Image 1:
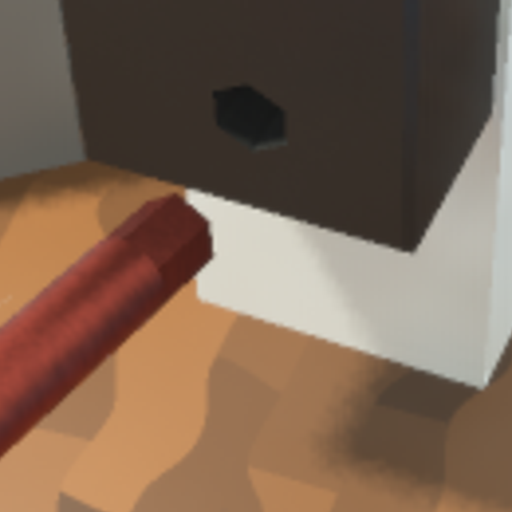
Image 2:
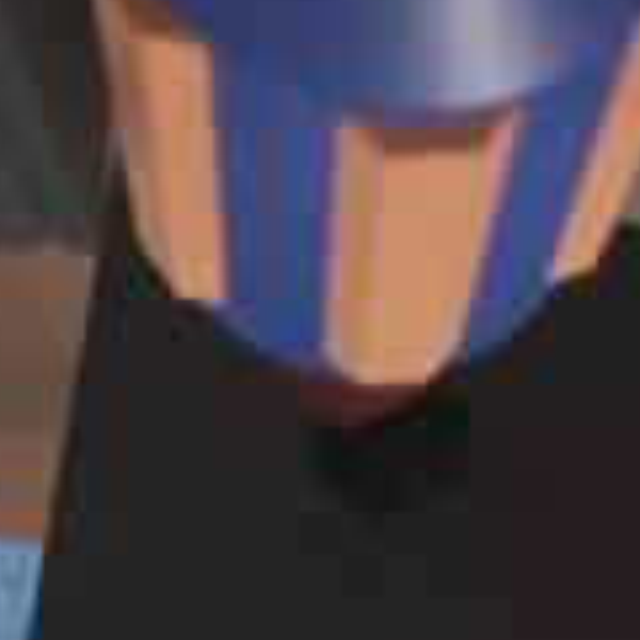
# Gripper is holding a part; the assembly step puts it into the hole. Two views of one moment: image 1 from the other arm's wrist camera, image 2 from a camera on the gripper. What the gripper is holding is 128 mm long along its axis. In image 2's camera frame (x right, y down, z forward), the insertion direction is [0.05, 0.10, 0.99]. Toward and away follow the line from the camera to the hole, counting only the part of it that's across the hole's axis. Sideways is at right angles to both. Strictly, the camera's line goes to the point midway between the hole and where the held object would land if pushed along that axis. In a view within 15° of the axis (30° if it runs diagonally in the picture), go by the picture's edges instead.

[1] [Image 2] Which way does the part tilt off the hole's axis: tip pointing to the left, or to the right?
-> left
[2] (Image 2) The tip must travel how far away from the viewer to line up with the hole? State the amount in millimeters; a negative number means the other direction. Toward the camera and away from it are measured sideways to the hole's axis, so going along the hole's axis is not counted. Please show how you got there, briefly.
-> Image 2: tip at (349, 347), hole at (391, 439)
Image 1: tip at (183, 227), hole at (250, 118)
Let g be the gap along the axis, d the offset away from image 2's camera, and s the offset to the right in image 2
s ≈ -0.5 mm
In image 2 it looks 5.5 mm out along the axis: 0.29 g + 0.96 d = 5.5
In image 1 it looks 13.4 mm out along the axis: 0.75 g + 0.37 d + 0.55 s = 13.4
Solving: g = 18.1 mm, d = 0.3 mm
=> -0.3
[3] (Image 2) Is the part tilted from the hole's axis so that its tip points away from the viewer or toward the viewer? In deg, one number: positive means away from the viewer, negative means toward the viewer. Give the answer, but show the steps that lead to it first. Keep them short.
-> Tip at (349, 347)
50 mm back along its center line: (364, 198)
If it were straight, that would be at (234, 24)
The difference has a component of 199.9 px toward the viewer
At about 21.36 px/mm, that's 199.9 / 21.36 = 9.4 mm
Its rear end leans asin(9.4 / 50) = 11° that way, so its tip points away from the viewer
=> 11
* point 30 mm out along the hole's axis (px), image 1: (125, 301)
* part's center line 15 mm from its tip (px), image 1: (98, 303)
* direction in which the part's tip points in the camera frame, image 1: [0.57, -0.55, 0.61]
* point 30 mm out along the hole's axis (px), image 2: (337, 284)
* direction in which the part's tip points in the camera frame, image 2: [-0.07, -0.05, 1.00]
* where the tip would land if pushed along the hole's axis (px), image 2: (380, 436)
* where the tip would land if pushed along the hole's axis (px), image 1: (255, 120)
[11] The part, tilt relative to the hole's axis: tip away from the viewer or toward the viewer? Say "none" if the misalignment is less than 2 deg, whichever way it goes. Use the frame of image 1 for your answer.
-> away
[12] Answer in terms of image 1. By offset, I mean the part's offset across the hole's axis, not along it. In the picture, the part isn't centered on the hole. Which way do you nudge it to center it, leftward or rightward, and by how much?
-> Leftward, 0.6 mm
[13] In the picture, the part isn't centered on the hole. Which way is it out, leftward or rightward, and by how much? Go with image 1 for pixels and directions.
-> Rightward, 0.6 mm
